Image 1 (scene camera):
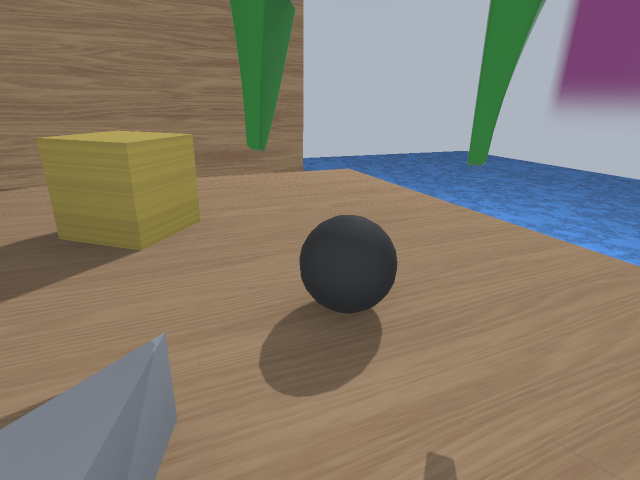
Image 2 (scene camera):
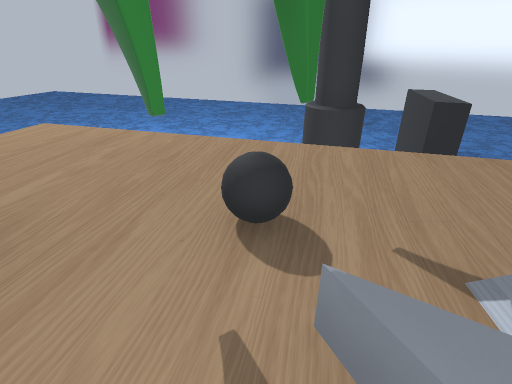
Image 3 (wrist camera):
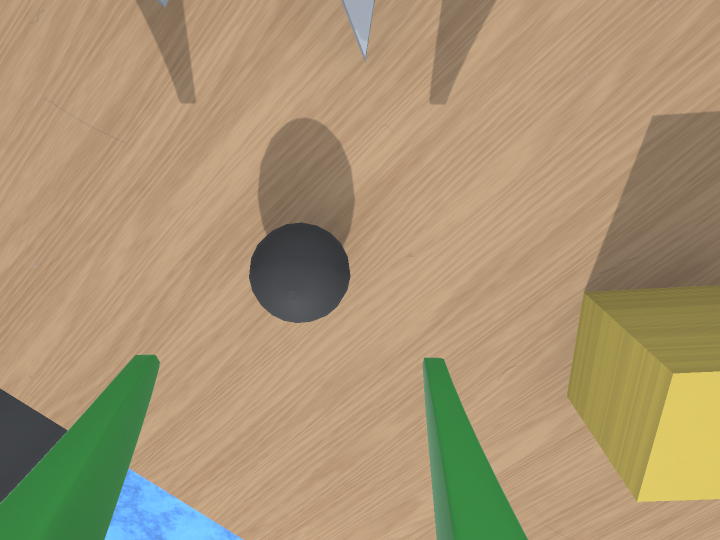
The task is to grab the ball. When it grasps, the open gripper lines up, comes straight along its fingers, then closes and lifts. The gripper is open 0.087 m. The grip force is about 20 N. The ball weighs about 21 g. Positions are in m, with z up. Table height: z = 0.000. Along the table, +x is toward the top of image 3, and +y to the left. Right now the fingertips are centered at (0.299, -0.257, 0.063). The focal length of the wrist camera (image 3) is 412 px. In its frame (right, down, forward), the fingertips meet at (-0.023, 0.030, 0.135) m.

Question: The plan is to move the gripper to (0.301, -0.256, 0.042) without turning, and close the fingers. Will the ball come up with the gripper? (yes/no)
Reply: no
